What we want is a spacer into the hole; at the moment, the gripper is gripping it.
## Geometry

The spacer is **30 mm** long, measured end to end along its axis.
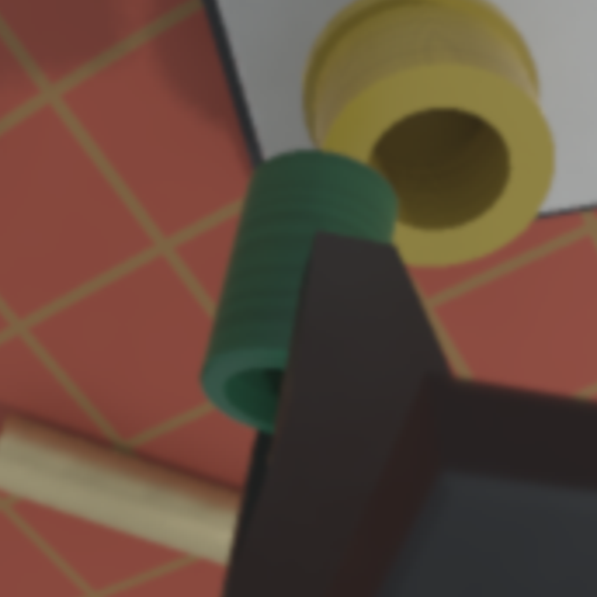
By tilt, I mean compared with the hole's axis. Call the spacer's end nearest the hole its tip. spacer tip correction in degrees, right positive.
-13
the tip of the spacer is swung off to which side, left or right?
right
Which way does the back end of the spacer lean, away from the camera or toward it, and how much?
Away from the camera, 14 degrees.
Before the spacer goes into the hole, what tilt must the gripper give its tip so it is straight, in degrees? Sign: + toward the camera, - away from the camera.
-14°
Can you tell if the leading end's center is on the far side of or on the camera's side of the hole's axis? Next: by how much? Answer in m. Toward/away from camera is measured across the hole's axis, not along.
Camera's side, 0.0064 m
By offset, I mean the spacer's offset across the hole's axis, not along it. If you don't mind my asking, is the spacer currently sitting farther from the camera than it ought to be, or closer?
closer
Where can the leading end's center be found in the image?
(321, 201)
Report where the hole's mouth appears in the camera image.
(439, 171)
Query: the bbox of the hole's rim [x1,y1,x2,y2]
[366, 107, 511, 230]
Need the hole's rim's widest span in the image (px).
146 px
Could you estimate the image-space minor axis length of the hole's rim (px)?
122 px
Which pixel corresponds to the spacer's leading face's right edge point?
(397, 203)
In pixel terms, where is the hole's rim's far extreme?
(445, 229)
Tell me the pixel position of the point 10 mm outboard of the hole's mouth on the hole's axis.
(448, 210)
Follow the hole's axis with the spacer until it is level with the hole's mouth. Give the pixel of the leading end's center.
(318, 150)
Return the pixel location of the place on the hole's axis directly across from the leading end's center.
(451, 223)
